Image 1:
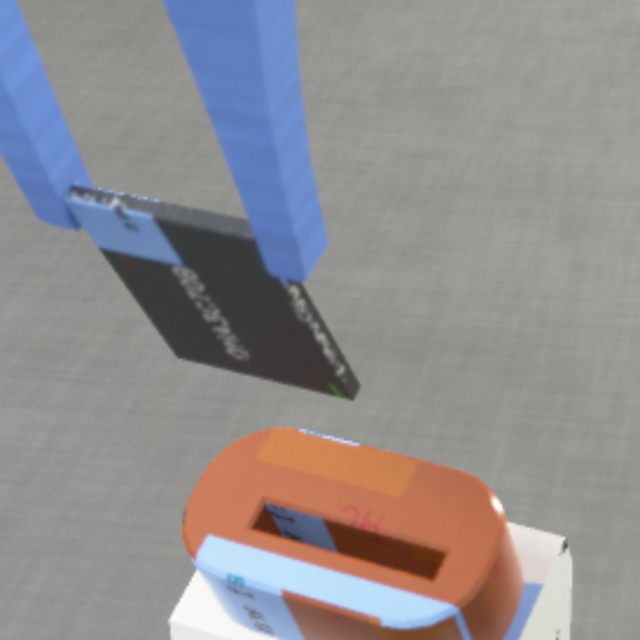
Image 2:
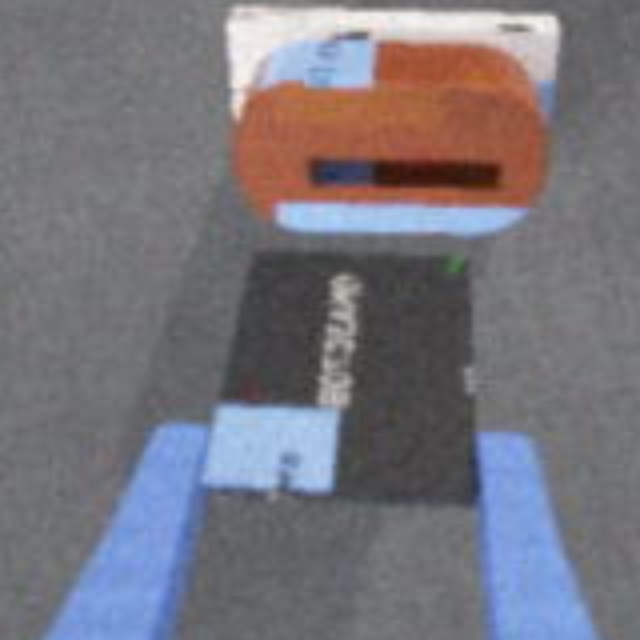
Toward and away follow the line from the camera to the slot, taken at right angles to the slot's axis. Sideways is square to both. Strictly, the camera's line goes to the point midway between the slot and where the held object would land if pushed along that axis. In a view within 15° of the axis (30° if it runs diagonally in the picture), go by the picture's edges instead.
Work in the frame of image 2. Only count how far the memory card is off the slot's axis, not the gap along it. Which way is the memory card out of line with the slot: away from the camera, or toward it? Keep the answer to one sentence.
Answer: It is out of line toward the camera.

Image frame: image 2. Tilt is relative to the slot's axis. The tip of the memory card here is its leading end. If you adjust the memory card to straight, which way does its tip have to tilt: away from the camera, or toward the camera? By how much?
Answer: Away from the camera, 6.1 degrees

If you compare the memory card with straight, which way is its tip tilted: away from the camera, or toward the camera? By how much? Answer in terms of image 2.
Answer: Toward the camera, 6.1 degrees

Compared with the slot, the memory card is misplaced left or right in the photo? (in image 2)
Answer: Left
